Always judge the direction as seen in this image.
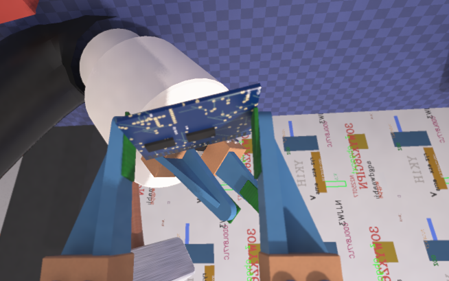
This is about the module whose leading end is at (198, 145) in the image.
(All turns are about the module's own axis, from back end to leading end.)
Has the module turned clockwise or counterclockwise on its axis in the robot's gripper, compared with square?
counterclockwise

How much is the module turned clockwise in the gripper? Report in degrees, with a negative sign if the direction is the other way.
-13
